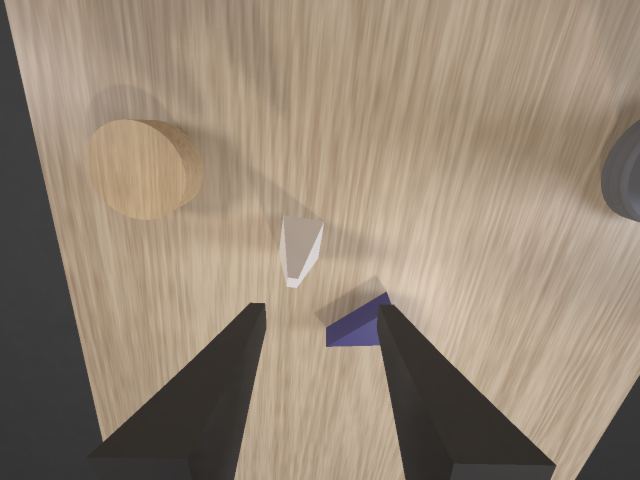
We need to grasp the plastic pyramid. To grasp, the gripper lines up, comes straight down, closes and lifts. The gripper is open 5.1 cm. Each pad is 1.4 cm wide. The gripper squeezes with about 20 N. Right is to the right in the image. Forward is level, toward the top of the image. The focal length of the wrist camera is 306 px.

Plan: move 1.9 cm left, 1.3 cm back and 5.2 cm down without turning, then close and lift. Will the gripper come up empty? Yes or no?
No
